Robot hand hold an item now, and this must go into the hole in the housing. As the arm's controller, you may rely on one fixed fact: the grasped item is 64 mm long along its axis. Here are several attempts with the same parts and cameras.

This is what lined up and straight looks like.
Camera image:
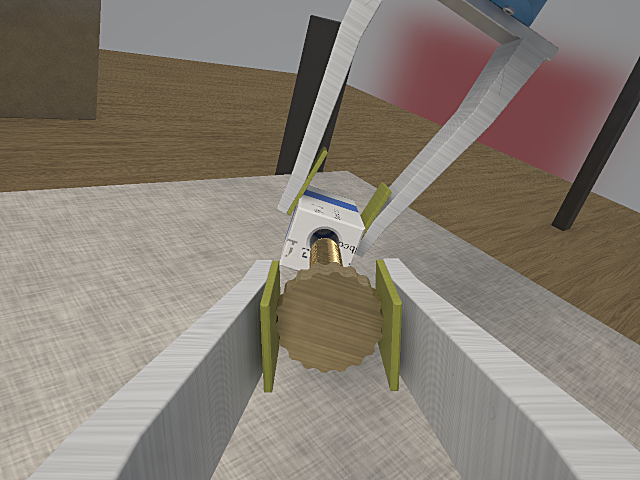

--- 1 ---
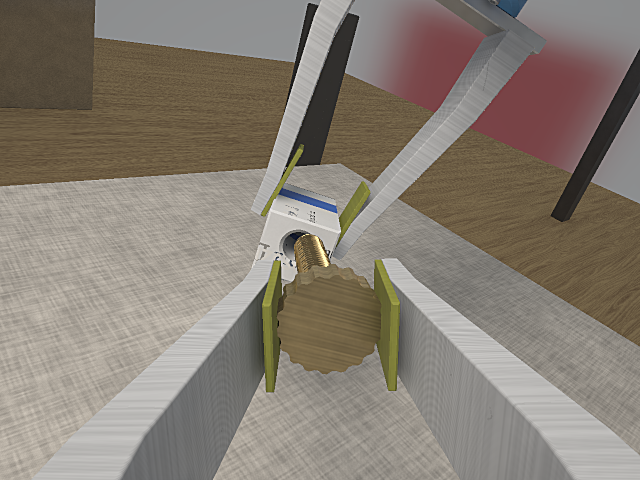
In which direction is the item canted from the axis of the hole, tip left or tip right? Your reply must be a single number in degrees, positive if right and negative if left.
-6
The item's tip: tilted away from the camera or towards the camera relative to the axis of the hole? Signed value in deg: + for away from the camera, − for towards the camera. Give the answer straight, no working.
-1
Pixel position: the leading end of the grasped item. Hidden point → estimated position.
(308, 248)
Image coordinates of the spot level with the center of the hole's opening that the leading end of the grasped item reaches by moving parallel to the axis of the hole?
(308, 246)

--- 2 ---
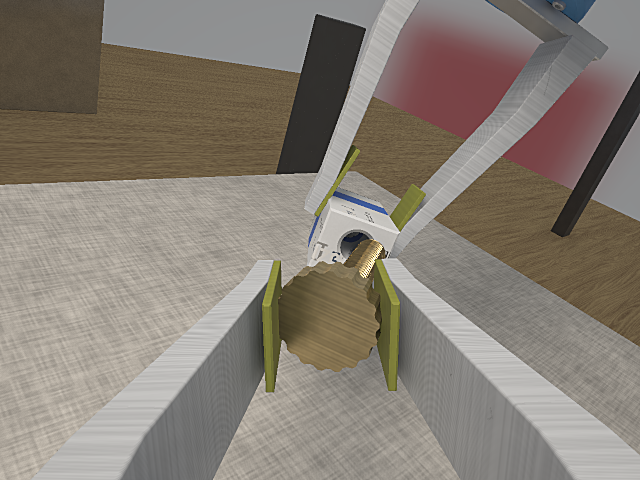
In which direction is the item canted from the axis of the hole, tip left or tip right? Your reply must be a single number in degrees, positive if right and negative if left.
16
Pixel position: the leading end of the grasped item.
(370, 253)
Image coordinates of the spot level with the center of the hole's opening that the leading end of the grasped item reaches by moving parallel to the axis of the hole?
(370, 252)

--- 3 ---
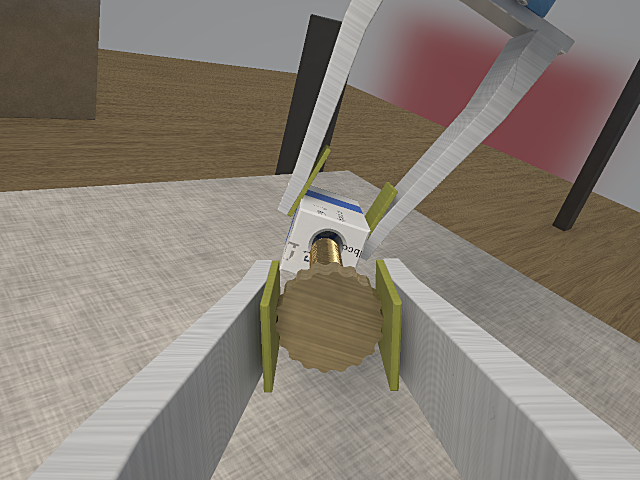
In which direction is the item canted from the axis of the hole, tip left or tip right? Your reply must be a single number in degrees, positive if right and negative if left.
0
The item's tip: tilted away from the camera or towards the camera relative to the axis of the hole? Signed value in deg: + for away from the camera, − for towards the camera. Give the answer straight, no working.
0
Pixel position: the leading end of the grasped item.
(325, 252)
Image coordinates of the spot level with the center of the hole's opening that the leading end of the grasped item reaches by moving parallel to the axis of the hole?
(325, 251)
